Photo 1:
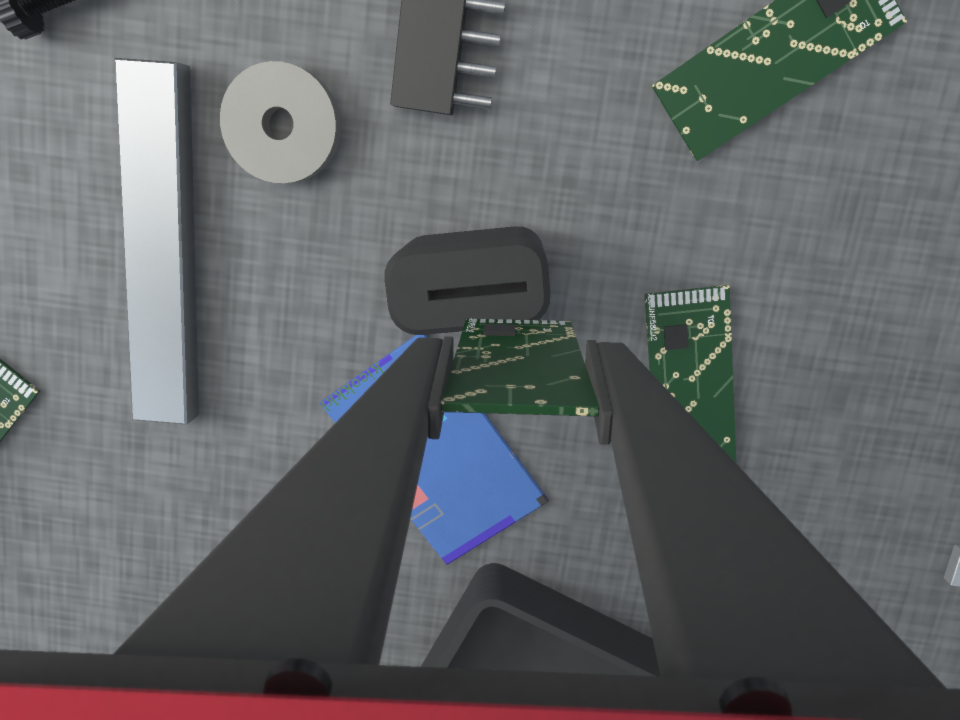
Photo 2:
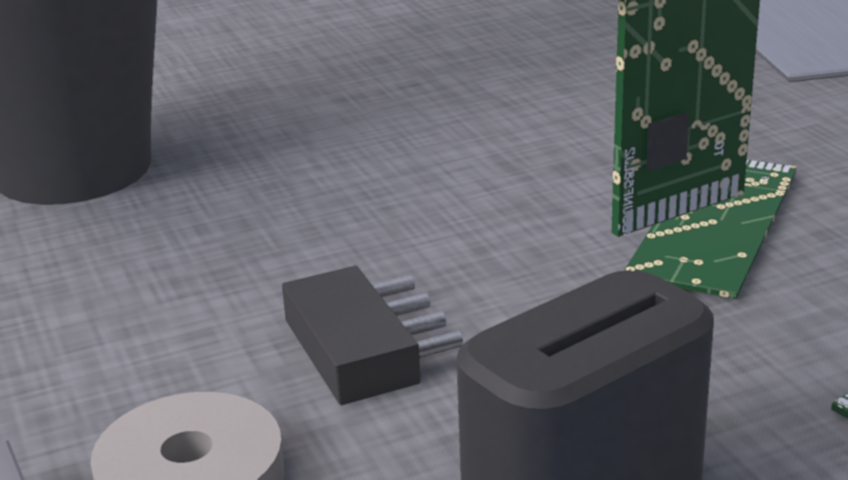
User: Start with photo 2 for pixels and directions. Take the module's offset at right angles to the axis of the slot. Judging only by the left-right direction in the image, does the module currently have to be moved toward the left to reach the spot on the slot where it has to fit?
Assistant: Yes

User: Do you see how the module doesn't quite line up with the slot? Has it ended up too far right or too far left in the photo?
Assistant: It's ended up too far right.

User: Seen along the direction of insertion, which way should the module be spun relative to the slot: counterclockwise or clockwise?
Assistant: It should be spun counterclockwise.

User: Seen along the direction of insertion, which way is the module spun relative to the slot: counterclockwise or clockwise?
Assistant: It's spun clockwise.

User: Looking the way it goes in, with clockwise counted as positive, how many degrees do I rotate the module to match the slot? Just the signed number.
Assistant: -7

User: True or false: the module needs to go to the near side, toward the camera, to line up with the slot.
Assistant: True
